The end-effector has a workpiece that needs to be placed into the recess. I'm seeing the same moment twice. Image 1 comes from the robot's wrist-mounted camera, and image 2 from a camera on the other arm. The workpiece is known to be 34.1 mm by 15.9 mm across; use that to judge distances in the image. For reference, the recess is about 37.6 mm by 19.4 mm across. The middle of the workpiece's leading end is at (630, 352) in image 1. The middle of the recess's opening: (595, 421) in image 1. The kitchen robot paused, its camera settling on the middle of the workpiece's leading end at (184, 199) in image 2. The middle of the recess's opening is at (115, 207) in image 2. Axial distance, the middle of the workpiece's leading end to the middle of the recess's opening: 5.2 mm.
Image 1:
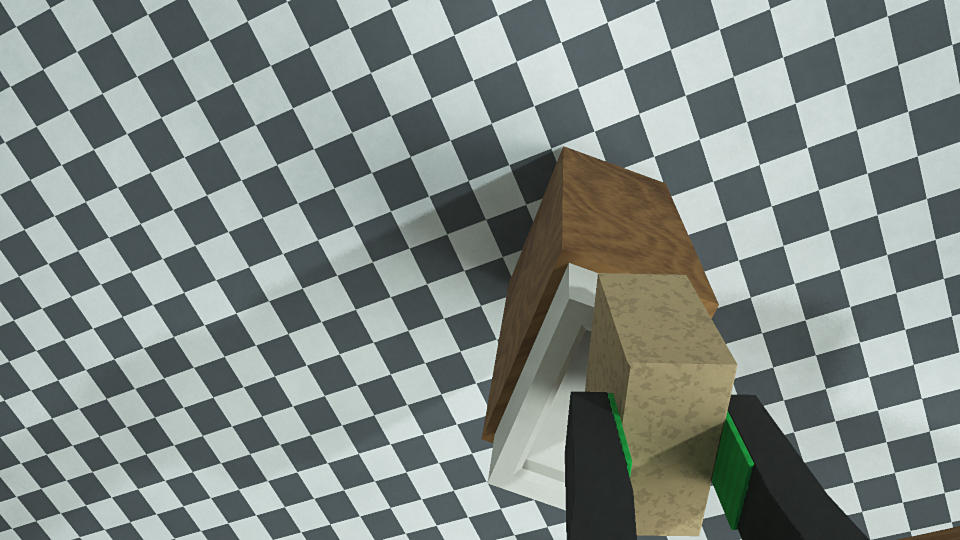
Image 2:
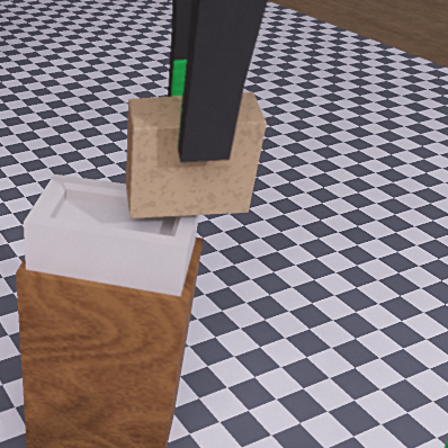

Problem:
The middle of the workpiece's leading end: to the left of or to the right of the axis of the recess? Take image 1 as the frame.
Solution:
right

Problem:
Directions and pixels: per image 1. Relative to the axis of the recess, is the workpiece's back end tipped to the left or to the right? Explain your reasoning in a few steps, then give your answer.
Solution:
Leading end at (630, 352)
20 mm back along its center line: (653, 418)
If it were straight, that would be at (640, 413)
The difference has a component of 12.5 px to the right
At about 6.16 px/mm, that's 12.5 / 6.16 = 2.0 mm
Its back end leans asin(2.0 / 20) = 6° that way, so its leading end points to the left
So: right

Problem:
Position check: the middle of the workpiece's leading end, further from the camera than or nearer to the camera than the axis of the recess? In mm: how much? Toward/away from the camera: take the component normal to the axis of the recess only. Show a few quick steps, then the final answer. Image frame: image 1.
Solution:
Image 1: leading end at (630, 352), recess at (595, 421)
Image 2: leading end at (184, 199), recess at (115, 207)
Let g be the gap along the axis, d the offset away from image 1's camera, and s the offset to the right in image 1
s ≈ 8.3 mm
In image 1 it looks -12.7 mm out along the axis: 0.58 g + 0.81 d - 0.04 s = -12.7
In image 2 it looks 3.2 mm out along the axis: 0.86 g - 0.15 d - 0.49 s = 3.2
Solving: g = 5.1 mm, d = -19.0 mm
So: nearer, 19.0 mm

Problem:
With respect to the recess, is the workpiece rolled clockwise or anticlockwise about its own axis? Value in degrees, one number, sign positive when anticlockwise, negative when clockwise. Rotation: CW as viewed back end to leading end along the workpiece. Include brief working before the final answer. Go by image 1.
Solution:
Across its leading end, its midline runs from (590, 351) to (669, 353)
Matched to the recess, that would run from (593, 341) to (666, 363)
So it's rolled about 17° anticlockwise
So: +17

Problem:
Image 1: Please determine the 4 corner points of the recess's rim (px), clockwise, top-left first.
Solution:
(586, 333), (677, 365), (603, 500), (521, 472)

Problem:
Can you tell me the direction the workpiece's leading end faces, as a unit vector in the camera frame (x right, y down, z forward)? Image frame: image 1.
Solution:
[0.00, -0.45, 0.89]

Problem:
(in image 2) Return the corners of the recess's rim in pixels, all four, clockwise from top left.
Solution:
(66, 184), (180, 200), (170, 233), (48, 214)

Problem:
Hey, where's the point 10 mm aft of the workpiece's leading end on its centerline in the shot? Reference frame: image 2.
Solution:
(188, 171)

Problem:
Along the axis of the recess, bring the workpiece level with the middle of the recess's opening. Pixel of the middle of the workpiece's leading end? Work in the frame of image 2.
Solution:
(182, 214)

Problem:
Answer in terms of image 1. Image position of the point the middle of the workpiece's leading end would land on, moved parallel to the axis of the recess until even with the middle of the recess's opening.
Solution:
(628, 339)

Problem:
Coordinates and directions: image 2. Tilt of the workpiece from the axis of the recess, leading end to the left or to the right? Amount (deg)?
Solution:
right, 2°

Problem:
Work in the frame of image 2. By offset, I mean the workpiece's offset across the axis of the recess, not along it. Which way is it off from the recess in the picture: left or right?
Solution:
Right

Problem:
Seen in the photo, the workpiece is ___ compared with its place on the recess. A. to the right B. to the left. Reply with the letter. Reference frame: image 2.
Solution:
A
